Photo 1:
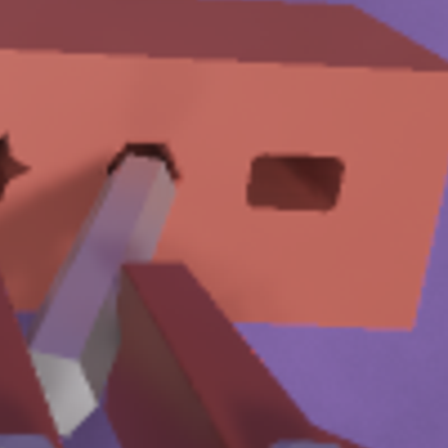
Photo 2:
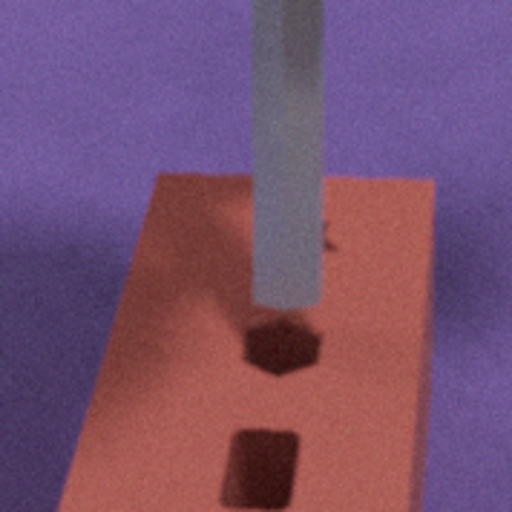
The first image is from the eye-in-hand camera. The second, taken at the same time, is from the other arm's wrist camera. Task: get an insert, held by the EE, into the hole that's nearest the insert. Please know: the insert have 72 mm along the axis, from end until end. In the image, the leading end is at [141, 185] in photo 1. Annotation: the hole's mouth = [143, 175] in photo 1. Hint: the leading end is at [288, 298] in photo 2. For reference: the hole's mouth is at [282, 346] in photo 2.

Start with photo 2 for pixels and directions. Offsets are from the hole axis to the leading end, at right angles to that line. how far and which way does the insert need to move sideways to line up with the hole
1.3 mm left

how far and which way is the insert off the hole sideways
1.3 mm right

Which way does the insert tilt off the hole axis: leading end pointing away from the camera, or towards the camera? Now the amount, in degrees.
23° towards

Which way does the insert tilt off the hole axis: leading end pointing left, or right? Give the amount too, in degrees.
4° left

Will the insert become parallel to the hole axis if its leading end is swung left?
No

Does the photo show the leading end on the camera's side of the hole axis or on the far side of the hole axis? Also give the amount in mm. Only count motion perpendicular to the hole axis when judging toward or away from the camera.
2.1 mm to the far side

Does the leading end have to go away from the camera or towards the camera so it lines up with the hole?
Towards

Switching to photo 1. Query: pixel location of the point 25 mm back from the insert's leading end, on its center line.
[116, 242]

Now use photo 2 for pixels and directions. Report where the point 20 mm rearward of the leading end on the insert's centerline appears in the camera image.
[288, 161]

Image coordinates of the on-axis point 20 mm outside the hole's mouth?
[274, 237]

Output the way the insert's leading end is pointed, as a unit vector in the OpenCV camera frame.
[0.00, 0.94, 0.35]

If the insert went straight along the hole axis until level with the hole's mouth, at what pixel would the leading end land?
[290, 336]

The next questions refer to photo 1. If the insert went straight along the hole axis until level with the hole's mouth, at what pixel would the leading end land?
[130, 169]
